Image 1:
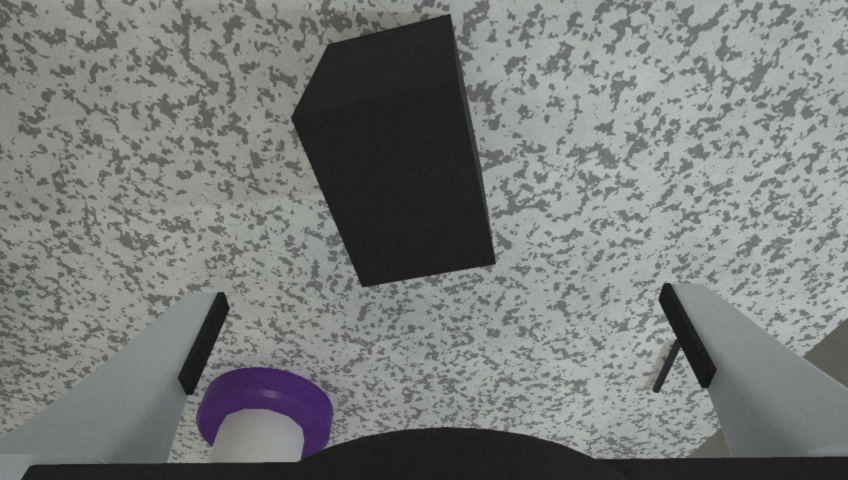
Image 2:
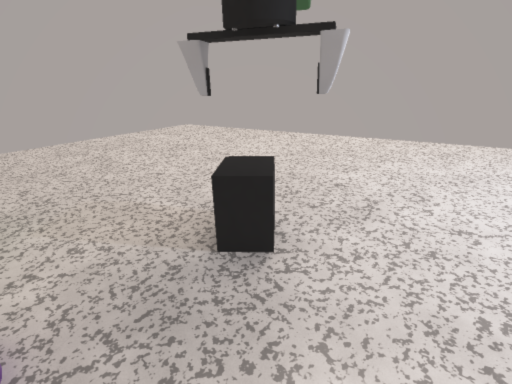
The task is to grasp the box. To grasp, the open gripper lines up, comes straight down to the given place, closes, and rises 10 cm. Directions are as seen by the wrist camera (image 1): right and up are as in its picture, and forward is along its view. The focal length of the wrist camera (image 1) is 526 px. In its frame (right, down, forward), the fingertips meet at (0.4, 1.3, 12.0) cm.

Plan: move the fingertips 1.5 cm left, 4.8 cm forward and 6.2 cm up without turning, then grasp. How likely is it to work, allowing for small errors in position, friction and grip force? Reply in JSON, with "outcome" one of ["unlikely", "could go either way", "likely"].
{"outcome": "could go either way"}

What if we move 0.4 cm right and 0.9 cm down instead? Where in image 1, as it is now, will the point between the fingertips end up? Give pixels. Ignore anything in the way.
(460, 332)

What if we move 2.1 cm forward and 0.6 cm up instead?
(439, 263)

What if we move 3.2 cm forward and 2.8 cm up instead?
(437, 188)

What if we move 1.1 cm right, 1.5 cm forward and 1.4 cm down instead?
(482, 344)
